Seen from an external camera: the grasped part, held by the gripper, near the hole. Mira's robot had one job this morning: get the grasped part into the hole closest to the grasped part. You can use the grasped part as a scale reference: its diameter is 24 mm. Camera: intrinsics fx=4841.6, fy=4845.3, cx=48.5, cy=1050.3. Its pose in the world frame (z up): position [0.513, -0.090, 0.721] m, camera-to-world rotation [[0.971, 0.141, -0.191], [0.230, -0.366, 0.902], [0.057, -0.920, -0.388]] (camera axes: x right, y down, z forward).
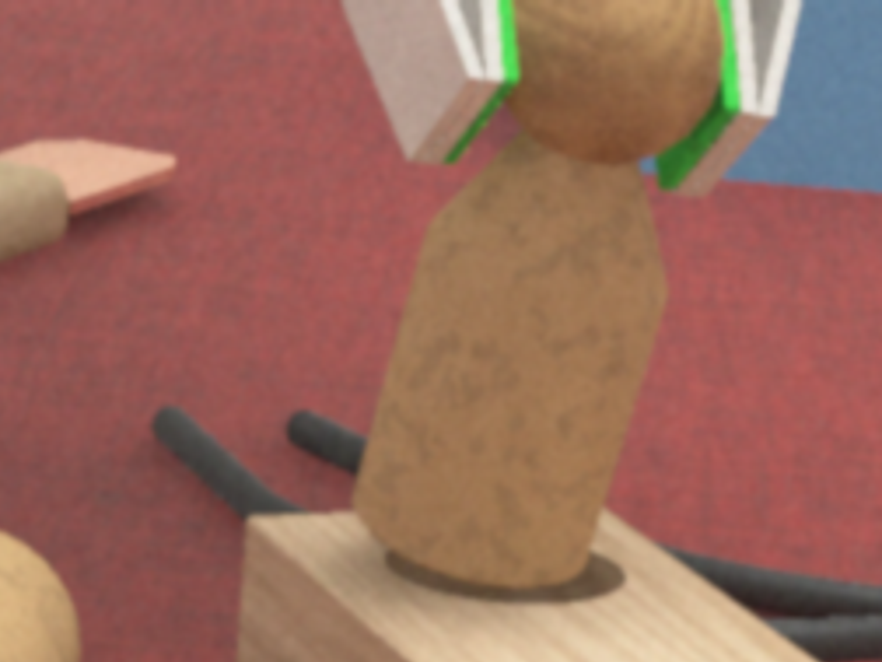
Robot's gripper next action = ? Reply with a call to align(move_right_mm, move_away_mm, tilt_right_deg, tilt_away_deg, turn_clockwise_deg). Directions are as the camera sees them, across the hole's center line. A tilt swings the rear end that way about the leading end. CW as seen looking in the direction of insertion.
align(3.9, 2.2, -10, 8, 0)
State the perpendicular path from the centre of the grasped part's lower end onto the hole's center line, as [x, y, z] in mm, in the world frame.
[3.6, 2.7, 0.0]
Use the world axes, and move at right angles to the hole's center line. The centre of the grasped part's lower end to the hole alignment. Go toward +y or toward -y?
+y
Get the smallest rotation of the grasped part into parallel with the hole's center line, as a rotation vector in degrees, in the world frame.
[-6, -11, 0]
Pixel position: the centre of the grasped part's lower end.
[468, 532]
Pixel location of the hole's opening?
[505, 567]
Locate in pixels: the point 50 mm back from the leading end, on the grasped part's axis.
[606, 58]
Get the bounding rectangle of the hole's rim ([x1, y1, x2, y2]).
[384, 531, 626, 604]
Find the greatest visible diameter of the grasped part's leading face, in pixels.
231 px
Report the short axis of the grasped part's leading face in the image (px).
93 px
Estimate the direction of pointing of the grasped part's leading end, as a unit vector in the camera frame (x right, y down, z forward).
[-0.21, 0.83, 0.51]
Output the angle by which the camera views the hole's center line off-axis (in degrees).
73°
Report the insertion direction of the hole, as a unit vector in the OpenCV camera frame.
[-0.06, 0.92, 0.39]
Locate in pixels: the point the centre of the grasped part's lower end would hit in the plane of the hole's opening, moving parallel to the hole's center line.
[464, 570]
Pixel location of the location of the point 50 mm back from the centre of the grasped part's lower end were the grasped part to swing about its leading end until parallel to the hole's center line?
[516, 25]
